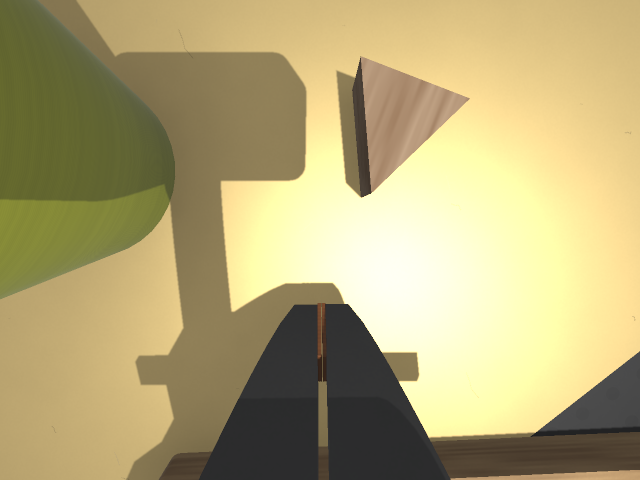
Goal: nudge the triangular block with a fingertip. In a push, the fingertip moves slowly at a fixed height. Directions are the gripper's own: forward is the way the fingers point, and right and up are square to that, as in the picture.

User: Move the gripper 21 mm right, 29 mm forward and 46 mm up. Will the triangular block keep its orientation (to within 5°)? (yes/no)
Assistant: yes

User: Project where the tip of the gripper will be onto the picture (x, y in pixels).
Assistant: (388, 139)

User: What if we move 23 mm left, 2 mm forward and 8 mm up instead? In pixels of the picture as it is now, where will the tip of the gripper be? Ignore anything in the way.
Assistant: (247, 294)
